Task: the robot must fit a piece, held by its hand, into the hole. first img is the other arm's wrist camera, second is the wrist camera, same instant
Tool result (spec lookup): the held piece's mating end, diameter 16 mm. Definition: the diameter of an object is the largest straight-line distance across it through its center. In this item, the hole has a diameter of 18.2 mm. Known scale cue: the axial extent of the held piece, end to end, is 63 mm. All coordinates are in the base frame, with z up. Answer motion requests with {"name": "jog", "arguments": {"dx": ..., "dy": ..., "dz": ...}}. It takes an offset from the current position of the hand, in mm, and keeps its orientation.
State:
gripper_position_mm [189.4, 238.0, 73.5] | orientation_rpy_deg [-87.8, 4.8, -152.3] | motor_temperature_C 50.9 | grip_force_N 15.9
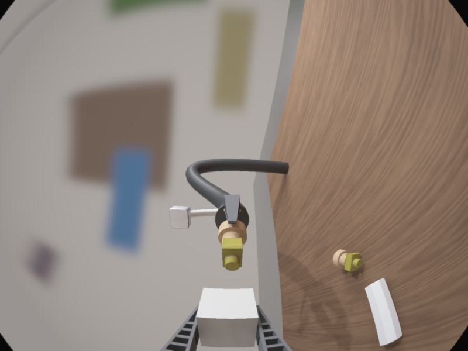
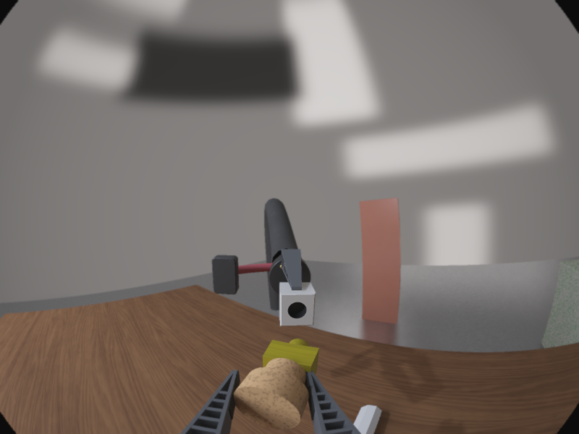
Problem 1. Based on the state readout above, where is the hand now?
[189.4, 238.0, 73.5]
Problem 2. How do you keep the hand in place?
{"name": "jog", "arguments": {"dx": 0.0, "dy": 0.0, "dz": 0.0}}
